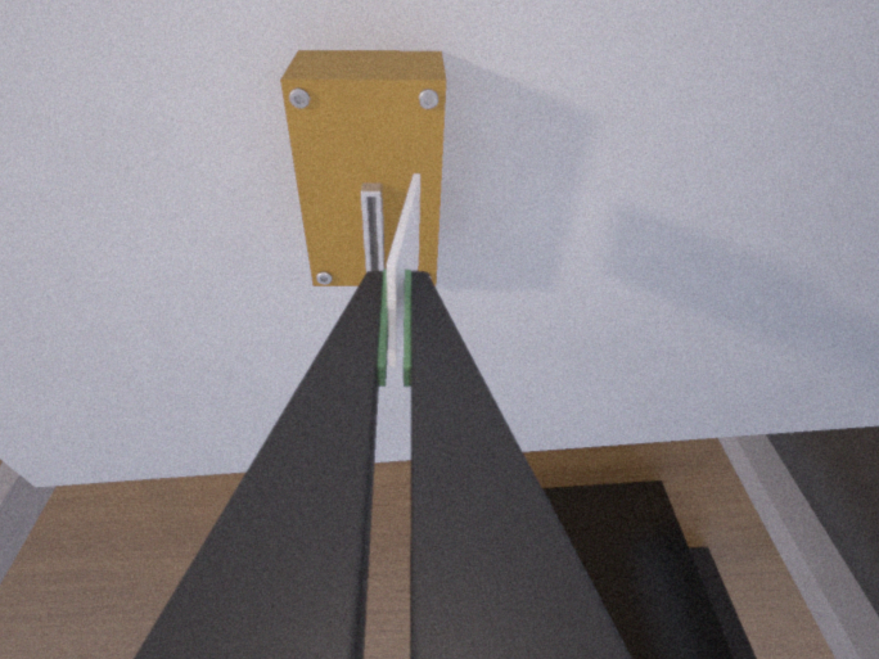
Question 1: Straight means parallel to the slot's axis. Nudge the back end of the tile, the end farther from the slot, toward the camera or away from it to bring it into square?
Away from it
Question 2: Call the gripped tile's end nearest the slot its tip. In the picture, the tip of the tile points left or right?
right
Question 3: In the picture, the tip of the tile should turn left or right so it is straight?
left
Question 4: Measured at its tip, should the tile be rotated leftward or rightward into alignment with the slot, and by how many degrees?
Leftward, 8°
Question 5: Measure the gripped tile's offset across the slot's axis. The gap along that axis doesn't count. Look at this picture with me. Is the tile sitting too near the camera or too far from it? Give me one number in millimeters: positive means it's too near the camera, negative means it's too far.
+14.4 mm
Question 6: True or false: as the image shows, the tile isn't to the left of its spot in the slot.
True
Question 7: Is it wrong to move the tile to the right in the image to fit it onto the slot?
Yes
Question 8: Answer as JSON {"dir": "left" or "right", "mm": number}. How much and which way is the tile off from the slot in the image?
{"dir": "right", "mm": 14.8}
